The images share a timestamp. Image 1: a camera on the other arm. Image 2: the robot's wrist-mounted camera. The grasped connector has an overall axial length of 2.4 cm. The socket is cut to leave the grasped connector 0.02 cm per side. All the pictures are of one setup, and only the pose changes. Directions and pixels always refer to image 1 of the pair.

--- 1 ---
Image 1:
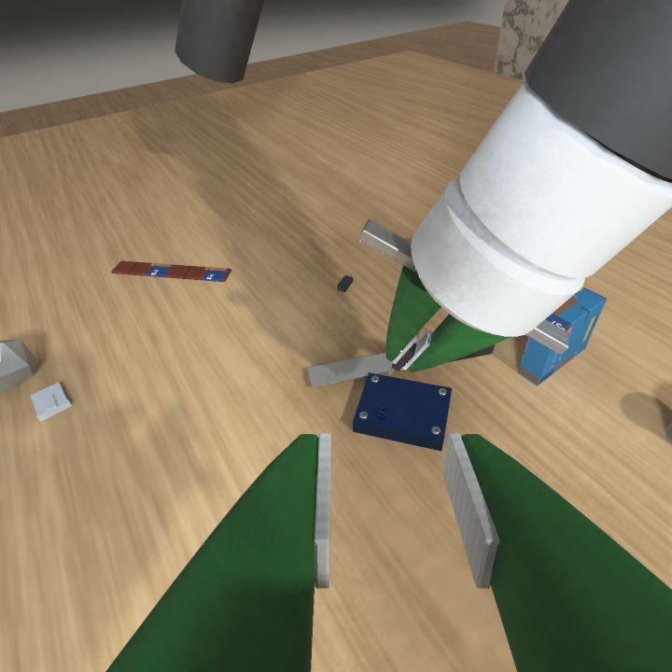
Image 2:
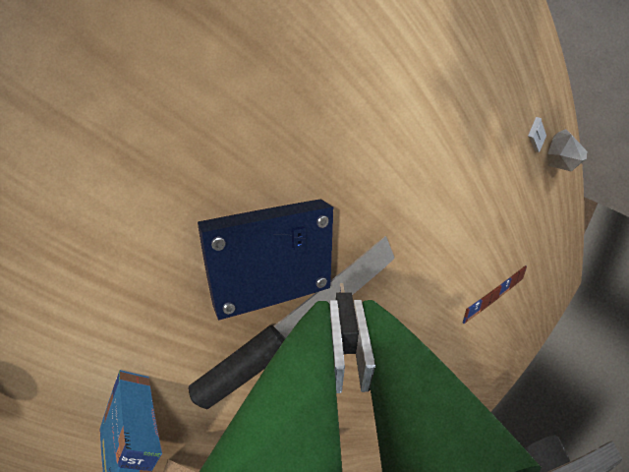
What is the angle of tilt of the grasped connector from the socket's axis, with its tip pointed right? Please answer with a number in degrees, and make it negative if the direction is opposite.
-26.4
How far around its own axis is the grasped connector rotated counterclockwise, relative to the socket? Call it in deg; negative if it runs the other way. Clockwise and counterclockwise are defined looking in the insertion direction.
0.0
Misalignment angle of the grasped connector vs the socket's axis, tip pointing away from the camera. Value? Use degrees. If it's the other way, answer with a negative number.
5.6
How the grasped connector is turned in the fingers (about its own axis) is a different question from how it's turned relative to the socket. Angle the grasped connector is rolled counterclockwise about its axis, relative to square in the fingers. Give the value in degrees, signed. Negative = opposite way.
0.0
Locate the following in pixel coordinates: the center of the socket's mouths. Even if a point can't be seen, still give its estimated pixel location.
(383, 411)
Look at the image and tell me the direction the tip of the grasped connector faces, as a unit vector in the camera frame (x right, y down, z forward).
[-0.39, 0.58, 0.72]
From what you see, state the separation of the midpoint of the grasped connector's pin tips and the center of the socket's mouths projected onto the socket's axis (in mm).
37.1

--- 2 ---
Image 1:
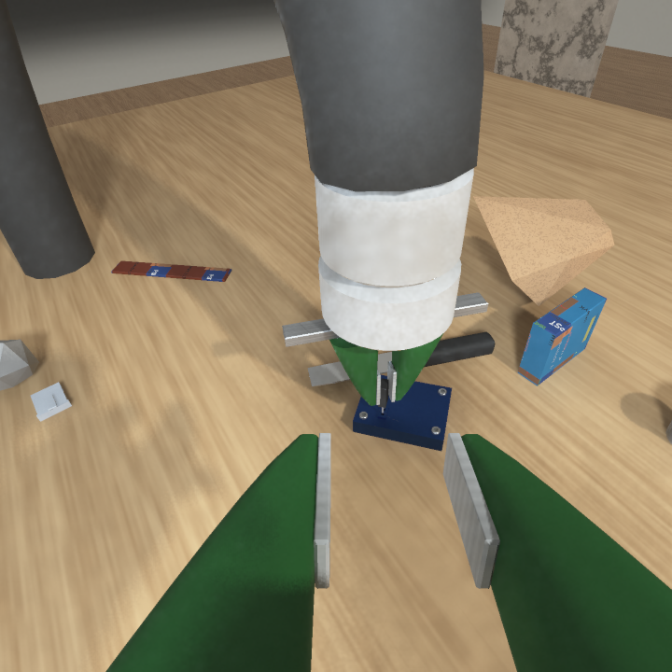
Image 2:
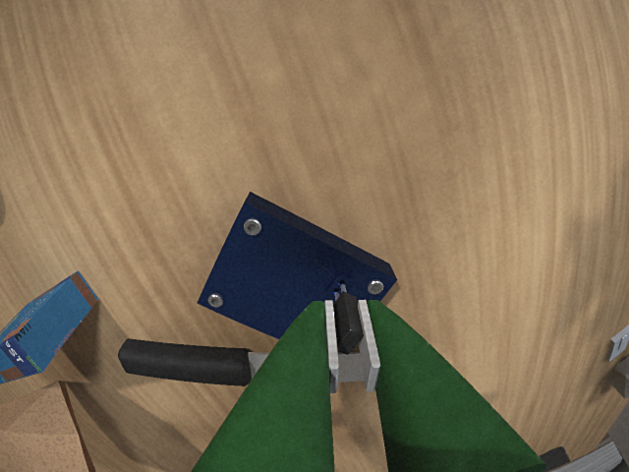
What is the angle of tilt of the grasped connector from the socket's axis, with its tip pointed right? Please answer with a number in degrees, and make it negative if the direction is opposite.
0.1
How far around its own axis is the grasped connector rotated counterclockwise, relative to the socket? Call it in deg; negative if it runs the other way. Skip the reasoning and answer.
0.0
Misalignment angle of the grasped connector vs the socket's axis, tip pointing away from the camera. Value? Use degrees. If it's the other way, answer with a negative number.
0.0
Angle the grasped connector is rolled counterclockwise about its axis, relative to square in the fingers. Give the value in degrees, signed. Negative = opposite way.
-29.4
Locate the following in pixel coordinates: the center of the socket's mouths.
(383, 411)
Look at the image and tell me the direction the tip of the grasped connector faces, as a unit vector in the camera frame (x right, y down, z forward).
[0.05, 0.73, 0.68]
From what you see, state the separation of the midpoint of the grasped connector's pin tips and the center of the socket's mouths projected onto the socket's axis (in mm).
1.6

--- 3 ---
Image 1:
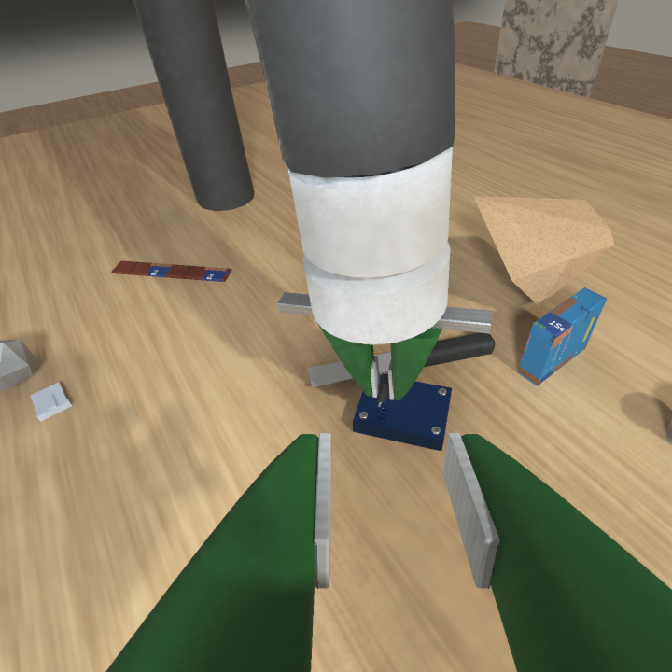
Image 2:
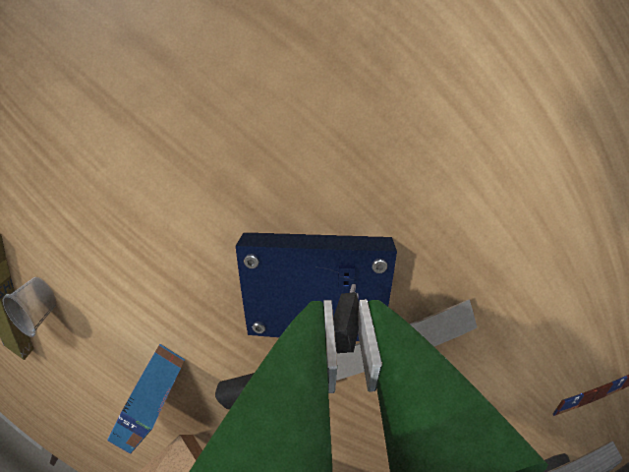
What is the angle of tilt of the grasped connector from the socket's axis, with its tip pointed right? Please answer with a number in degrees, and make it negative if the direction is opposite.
-10.5
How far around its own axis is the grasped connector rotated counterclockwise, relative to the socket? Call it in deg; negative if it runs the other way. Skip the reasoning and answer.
18.4
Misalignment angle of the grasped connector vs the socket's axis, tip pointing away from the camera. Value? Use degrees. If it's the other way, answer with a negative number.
3.2
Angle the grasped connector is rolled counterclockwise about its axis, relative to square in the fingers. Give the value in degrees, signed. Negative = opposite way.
18.2
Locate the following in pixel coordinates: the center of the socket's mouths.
(383, 411)
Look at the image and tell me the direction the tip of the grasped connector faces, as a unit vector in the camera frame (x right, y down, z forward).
[-0.13, 0.68, 0.72]
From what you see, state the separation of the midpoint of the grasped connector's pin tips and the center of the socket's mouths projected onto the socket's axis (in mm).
9.2

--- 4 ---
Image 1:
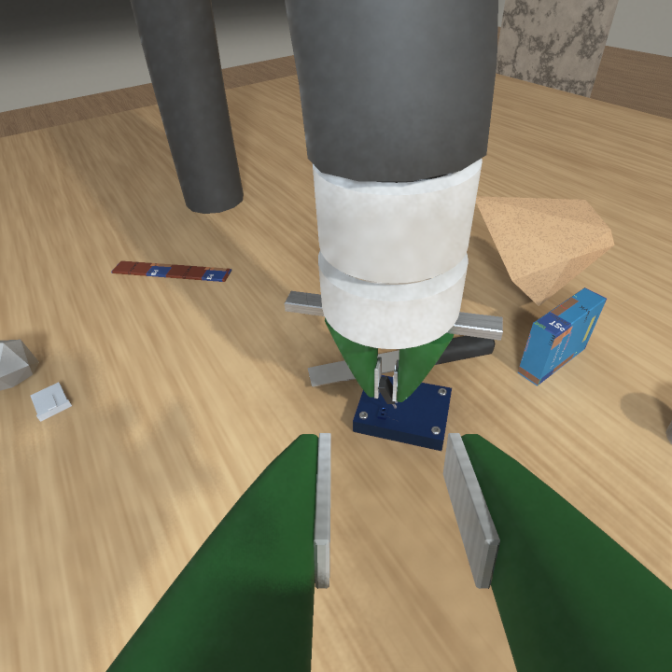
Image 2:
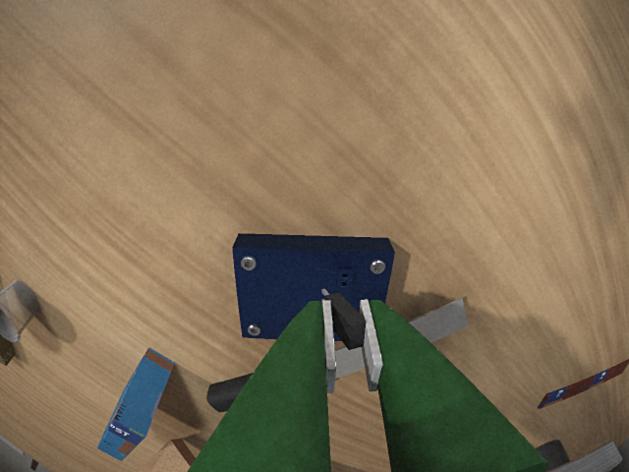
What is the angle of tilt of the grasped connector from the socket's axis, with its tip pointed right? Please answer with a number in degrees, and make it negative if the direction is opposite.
19.9
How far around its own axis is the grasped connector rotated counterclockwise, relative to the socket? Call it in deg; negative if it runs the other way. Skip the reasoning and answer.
1.9
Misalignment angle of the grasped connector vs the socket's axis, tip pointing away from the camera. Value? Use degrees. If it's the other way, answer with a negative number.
6.9
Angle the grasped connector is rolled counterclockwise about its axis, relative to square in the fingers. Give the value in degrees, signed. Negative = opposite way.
1.6
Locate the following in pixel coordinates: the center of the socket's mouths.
(383, 411)
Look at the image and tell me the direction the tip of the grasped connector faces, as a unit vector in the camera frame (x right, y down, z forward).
[0.40, 0.62, 0.67]
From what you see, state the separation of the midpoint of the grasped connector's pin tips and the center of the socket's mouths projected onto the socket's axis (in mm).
9.8

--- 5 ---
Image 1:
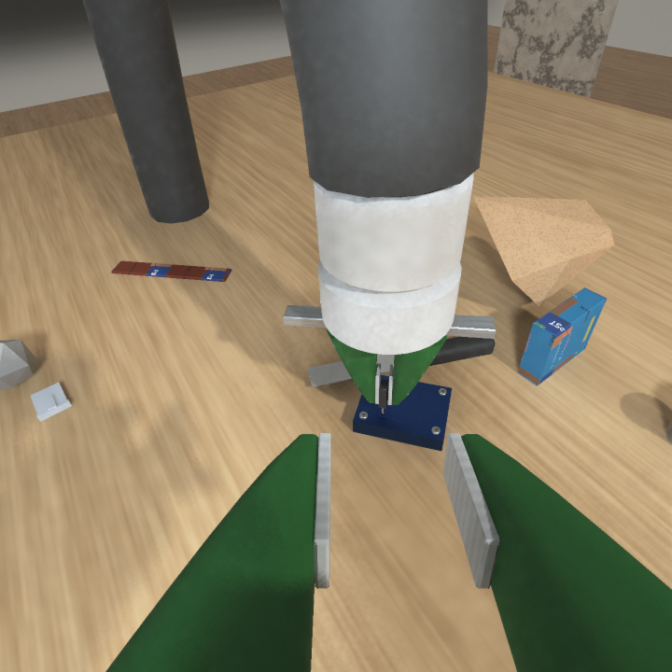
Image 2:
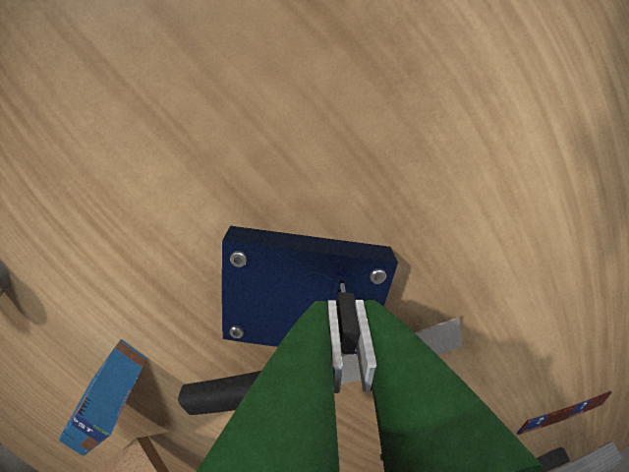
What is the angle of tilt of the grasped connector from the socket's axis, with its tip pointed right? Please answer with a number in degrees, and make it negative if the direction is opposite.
-0.3
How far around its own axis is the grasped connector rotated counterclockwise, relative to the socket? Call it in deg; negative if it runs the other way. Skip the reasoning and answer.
0.0
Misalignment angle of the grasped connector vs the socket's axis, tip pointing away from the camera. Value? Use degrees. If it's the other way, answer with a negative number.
-0.3
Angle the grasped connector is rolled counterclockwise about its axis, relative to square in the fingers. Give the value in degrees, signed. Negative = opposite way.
-8.3
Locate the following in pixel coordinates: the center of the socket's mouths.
(383, 411)
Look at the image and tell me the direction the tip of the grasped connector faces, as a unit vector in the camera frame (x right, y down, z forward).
[0.04, 0.74, 0.67]
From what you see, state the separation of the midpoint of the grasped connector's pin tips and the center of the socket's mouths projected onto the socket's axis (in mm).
0.7
